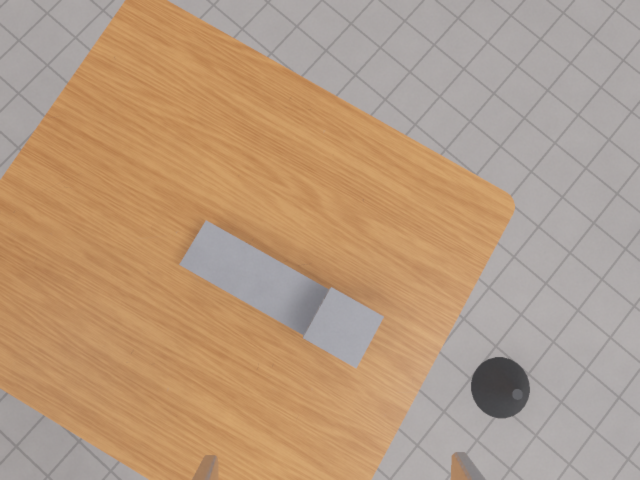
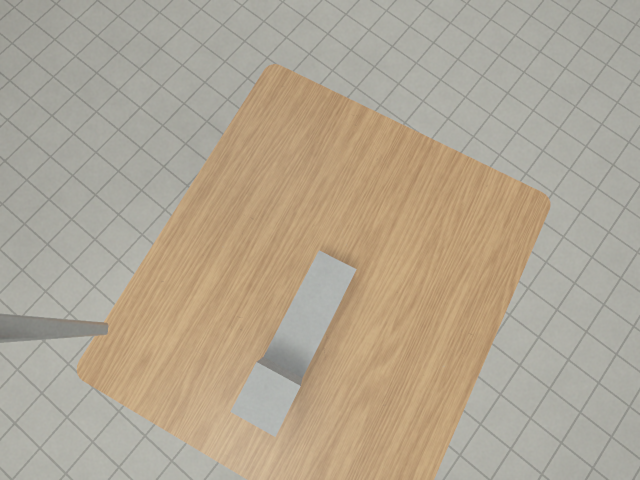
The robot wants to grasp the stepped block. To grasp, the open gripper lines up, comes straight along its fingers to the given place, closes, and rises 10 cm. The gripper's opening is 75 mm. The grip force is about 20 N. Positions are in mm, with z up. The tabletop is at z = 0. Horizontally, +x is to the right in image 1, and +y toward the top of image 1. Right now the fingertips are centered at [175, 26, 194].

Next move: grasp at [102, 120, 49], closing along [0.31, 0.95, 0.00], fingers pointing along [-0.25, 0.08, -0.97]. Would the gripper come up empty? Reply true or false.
true
